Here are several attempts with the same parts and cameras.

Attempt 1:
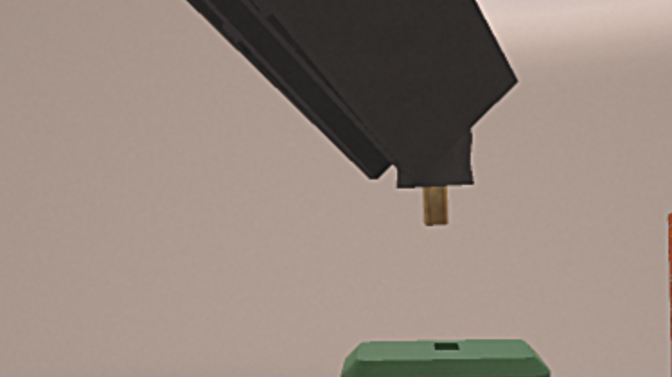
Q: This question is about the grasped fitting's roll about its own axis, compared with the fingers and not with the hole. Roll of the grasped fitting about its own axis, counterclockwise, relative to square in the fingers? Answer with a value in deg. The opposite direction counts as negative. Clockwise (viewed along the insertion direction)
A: -16.9

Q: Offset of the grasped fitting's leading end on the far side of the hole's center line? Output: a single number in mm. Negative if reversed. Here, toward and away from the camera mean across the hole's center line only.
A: -0.3

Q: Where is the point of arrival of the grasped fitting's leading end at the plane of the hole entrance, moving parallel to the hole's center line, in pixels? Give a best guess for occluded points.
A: [437, 346]

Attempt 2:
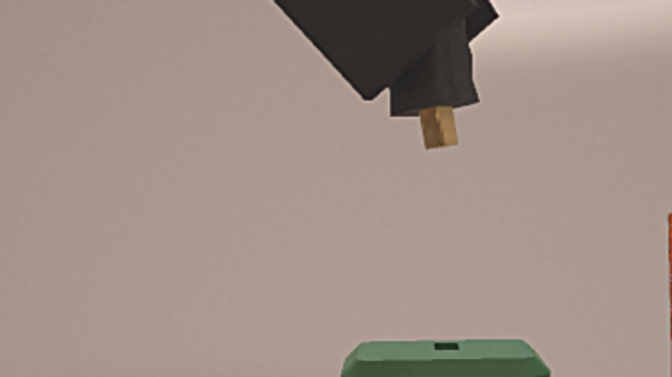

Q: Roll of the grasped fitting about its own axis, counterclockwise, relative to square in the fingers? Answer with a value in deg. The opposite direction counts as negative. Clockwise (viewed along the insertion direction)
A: -9.6

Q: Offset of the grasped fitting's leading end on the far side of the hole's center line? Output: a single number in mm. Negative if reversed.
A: +3.4

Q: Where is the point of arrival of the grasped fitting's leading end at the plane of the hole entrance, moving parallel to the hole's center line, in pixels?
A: [443, 342]

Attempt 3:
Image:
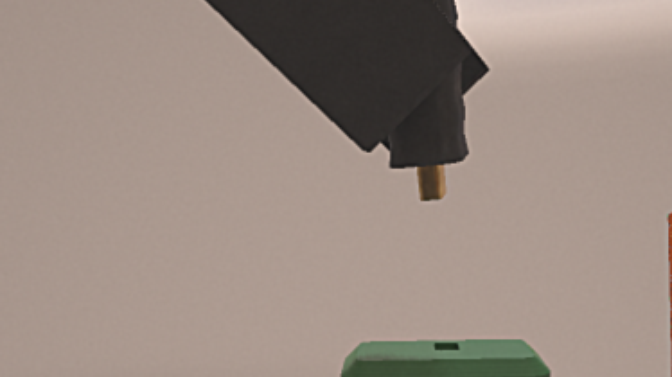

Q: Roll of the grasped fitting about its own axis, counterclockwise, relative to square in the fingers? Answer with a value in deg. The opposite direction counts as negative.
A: +0.9

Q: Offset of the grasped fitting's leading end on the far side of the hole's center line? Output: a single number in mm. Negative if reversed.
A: +4.1

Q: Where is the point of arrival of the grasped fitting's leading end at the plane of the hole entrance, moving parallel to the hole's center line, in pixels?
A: [434, 341]

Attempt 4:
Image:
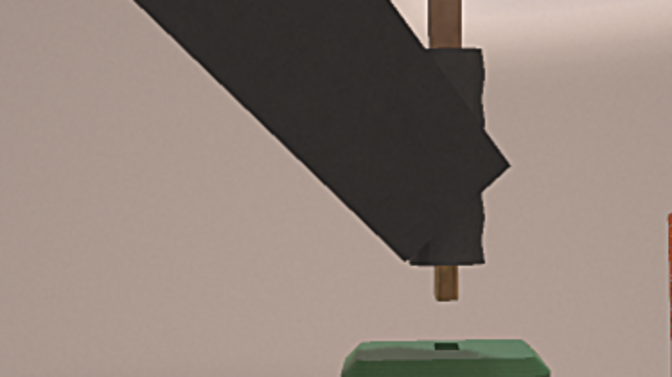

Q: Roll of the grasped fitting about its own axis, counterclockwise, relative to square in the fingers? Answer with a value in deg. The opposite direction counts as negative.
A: 0.0

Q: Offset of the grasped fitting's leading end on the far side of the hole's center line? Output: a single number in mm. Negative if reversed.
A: -0.1

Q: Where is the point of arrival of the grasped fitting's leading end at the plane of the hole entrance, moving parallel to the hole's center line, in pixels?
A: [446, 346]

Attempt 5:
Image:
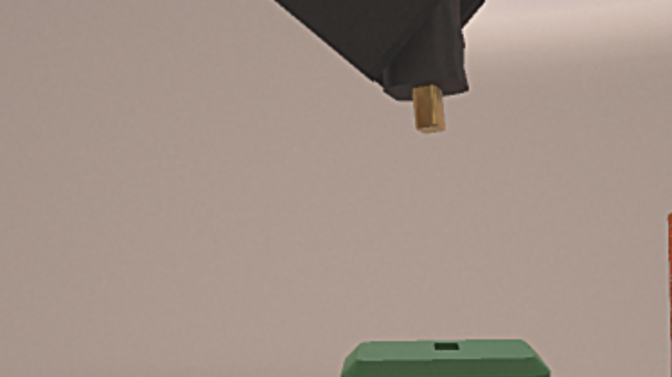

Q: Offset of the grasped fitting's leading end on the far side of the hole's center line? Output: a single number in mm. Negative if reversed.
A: -0.7

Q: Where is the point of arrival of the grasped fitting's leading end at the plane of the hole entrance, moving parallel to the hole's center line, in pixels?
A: [433, 347]

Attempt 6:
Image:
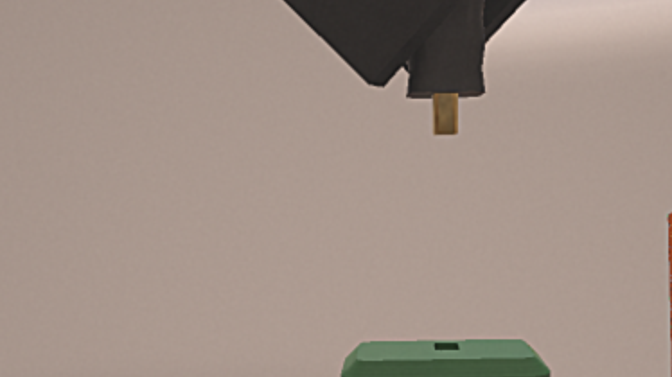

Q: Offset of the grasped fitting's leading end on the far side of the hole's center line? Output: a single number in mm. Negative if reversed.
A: 0.0

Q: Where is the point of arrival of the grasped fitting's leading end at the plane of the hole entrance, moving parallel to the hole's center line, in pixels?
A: [446, 346]

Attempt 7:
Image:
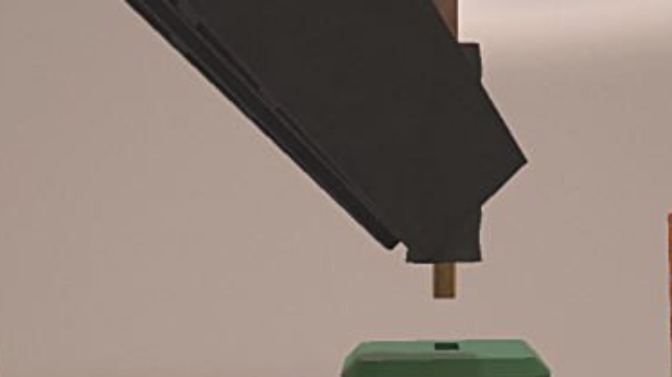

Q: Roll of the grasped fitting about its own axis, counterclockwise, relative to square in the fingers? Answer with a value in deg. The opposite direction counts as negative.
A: -19.7

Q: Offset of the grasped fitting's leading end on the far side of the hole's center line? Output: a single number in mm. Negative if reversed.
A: -1.6

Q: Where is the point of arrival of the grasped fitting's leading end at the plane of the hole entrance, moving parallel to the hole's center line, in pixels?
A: [445, 348]

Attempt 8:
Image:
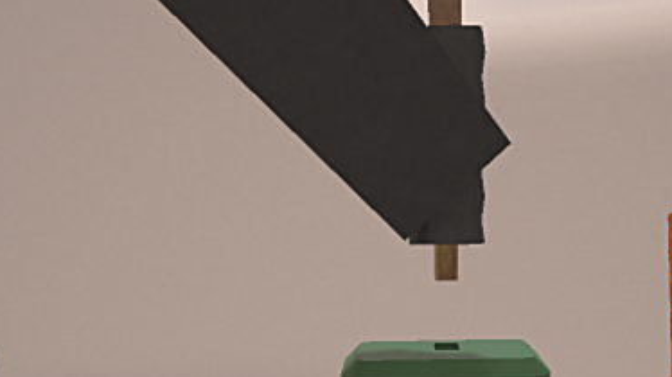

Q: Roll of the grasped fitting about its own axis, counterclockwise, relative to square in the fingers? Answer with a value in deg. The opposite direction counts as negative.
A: 0.0

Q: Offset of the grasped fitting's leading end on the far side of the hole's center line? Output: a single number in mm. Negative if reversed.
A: 0.0

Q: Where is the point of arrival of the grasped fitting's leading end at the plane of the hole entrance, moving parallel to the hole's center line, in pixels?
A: [446, 346]
